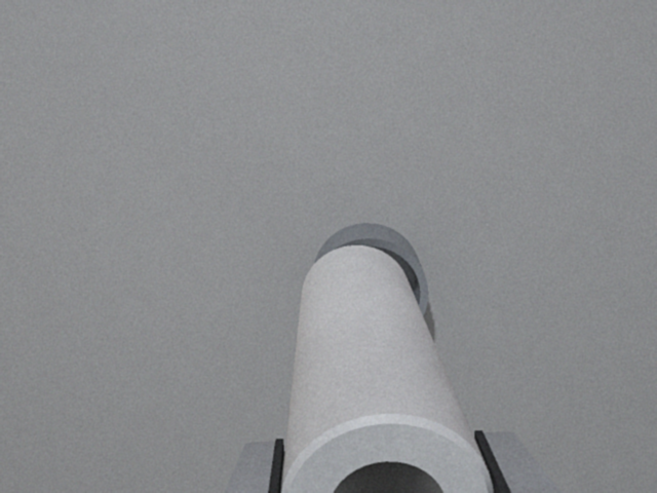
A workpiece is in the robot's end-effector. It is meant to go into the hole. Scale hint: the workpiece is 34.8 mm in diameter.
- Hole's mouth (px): (368, 295)
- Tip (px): (355, 297)
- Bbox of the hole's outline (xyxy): [318, 246, 419, 342]
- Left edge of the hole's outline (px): (318, 299)
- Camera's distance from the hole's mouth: 20.0 cm
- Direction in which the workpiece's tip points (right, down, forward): [-0.01, -0.28, 0.96]
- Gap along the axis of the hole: 14 mm
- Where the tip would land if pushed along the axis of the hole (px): (355, 283)
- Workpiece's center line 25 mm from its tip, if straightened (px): (357, 330)
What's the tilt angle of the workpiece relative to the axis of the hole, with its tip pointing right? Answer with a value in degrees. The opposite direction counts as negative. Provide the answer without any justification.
-1.9
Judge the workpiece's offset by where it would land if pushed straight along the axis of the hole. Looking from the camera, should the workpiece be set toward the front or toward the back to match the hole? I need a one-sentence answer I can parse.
It should be set toward the back.
